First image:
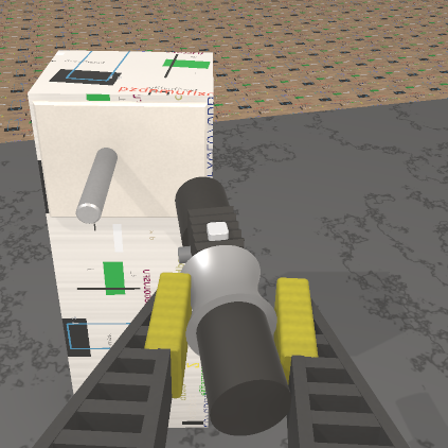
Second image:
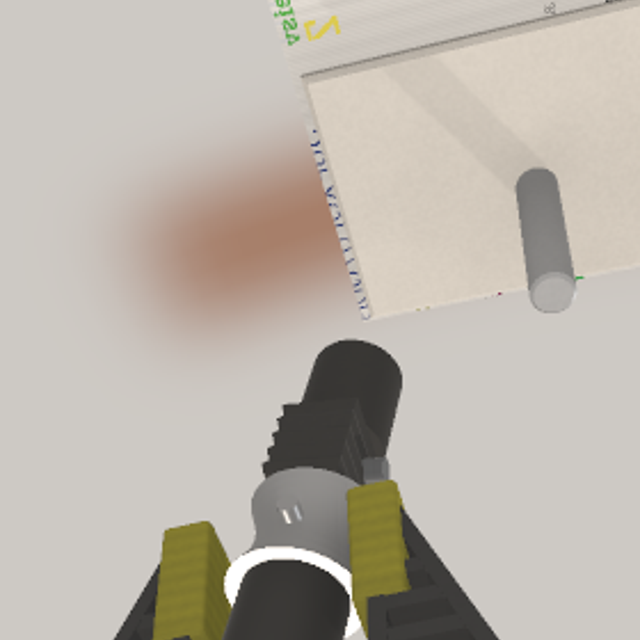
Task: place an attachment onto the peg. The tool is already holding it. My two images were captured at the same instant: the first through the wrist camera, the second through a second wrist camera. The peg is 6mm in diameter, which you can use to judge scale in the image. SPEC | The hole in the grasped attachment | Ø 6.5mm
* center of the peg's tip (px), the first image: (88, 214)
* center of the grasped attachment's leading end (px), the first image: (200, 197)
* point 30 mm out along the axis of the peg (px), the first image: (57, 307)
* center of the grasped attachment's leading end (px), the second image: (358, 376)
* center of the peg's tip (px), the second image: (553, 295)
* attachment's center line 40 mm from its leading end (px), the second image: (295, 598)
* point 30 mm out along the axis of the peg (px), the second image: (576, 447)
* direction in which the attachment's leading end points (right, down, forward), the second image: [0.15, -0.74, 0.65]
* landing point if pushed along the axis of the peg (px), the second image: (358, 371)
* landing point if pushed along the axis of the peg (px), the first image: (200, 195)

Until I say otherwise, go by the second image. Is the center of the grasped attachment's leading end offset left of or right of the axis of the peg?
left

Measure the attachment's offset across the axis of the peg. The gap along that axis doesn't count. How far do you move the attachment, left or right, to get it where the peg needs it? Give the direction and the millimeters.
26 mm right

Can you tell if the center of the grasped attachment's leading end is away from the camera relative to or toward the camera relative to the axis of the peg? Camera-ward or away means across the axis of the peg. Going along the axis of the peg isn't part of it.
away

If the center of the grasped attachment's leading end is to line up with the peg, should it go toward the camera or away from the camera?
toward

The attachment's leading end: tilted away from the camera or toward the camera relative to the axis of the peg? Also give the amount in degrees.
toward, 1°

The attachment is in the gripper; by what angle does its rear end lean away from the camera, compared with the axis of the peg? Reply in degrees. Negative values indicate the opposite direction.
1

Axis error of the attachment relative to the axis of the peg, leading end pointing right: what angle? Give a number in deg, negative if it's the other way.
9

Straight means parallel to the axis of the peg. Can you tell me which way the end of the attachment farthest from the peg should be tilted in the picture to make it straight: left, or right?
Right
